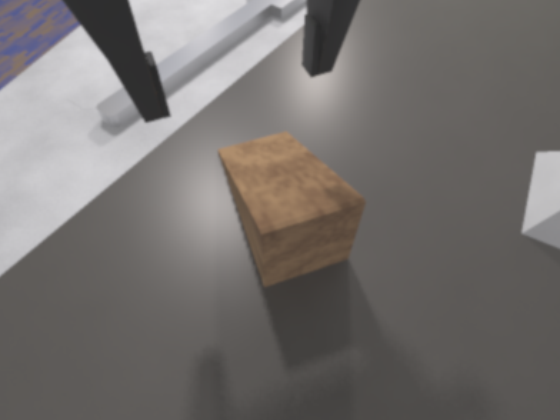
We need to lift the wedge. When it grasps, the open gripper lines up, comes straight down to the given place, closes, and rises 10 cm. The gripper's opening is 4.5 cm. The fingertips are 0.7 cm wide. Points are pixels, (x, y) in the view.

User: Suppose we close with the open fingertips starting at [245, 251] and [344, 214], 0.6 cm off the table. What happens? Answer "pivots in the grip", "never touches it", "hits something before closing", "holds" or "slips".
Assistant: holds
